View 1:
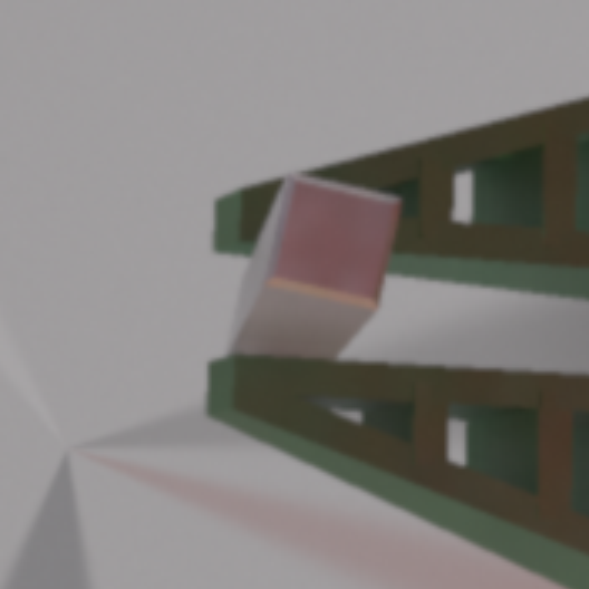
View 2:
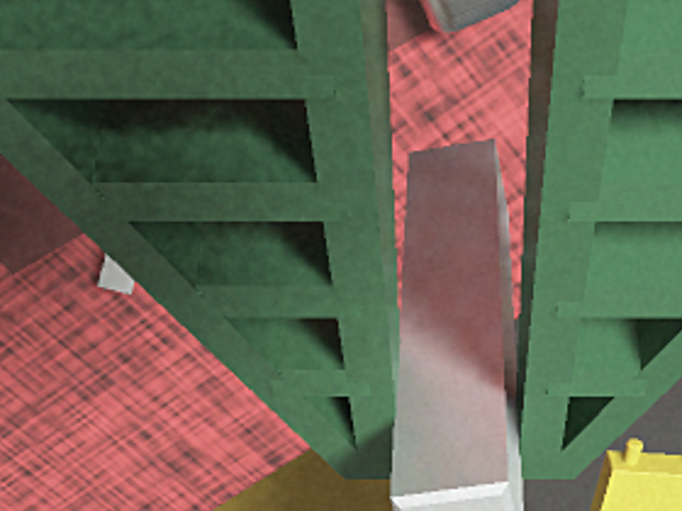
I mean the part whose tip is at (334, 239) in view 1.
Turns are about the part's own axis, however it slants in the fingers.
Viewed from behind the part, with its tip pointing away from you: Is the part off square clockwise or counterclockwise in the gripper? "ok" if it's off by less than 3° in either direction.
counterclockwise
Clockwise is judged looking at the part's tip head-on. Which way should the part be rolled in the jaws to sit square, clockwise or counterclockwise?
counterclockwise
